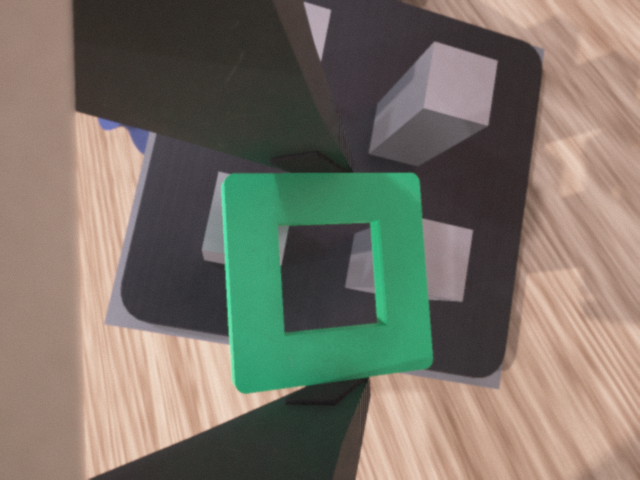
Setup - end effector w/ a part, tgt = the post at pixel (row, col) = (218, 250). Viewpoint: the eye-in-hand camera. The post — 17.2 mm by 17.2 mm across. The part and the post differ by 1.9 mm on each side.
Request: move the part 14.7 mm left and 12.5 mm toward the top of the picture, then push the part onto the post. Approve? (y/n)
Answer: No. Tilt the part's rear end 5° left, pivoting on its leading end. Twist it 15° clockwise, as seen from its rear end. Then make that move, and slide it straight on.
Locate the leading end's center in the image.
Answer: [326, 275]
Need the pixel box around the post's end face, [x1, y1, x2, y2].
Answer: [201, 171, 295, 265]
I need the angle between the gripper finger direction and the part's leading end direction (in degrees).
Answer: 37°
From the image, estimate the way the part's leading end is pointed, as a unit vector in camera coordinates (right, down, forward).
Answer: [-0.30, 0.07, 0.95]
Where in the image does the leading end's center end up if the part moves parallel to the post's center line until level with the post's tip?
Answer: [316, 276]
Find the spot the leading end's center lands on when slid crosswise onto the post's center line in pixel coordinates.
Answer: [253, 212]
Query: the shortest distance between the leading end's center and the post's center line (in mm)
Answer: 19.3 mm
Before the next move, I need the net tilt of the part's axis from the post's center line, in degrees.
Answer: 5°
